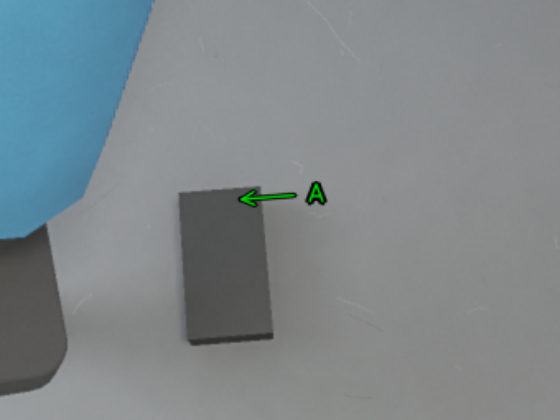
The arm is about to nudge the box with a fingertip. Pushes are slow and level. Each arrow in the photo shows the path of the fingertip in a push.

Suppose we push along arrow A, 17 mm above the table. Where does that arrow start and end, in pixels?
From (294, 195) to (241, 199)

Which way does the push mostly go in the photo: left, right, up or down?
left

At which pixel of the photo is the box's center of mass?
(225, 266)

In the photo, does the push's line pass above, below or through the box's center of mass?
Above it

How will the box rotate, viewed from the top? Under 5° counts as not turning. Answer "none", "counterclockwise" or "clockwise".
counterclockwise
